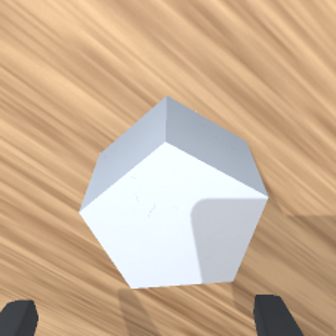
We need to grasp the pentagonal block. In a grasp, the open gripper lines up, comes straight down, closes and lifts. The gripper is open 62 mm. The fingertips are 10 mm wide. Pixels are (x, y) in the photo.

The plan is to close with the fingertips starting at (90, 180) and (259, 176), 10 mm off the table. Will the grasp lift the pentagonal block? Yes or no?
Yes
